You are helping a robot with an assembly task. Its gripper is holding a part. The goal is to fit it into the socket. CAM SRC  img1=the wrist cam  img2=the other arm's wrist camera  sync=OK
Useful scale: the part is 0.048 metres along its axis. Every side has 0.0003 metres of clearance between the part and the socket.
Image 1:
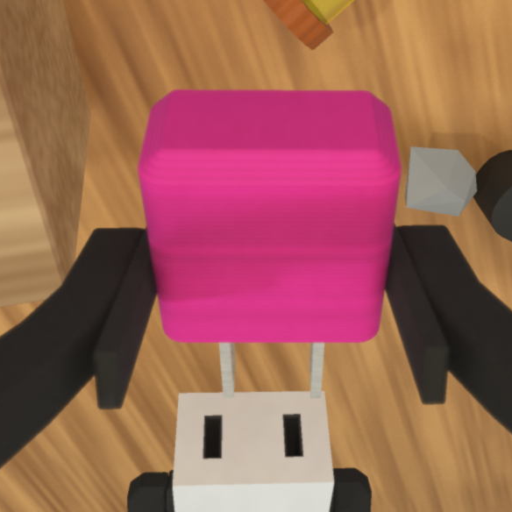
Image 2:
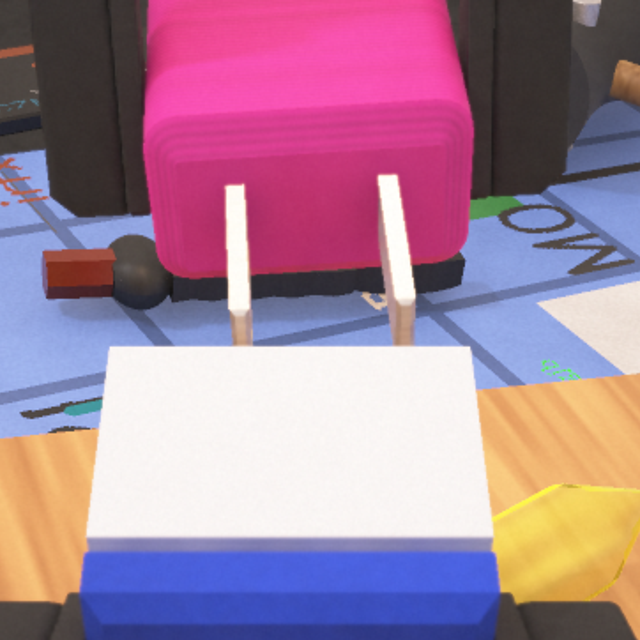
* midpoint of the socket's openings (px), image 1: (253, 435)
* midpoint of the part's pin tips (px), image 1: (272, 381)
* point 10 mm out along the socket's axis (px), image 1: (254, 398)
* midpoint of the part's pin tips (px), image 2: (323, 339)
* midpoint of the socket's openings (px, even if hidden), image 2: (289, 438)
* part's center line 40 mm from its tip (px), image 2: (299, 69)
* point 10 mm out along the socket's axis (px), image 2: (289, 350)
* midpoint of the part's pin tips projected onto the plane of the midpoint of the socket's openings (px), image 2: (326, 449)
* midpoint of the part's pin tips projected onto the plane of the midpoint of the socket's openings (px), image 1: (269, 429)

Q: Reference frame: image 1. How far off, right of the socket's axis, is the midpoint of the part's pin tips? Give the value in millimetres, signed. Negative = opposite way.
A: 3

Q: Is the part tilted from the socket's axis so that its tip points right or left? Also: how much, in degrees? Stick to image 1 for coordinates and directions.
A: right, 2 degrees

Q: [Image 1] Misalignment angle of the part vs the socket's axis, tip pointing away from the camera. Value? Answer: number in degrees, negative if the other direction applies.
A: 1

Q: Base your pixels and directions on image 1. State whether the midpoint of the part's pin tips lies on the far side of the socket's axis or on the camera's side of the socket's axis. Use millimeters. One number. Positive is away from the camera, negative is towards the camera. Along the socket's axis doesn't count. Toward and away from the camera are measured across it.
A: 1

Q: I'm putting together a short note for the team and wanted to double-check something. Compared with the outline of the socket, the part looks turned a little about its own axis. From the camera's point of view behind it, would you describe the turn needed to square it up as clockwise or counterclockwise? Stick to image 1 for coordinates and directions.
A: Counterclockwise

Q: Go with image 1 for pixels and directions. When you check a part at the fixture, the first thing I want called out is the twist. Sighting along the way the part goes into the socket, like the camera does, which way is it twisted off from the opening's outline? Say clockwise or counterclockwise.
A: clockwise

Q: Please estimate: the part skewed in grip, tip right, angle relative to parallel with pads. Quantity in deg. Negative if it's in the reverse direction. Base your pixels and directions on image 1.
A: 0
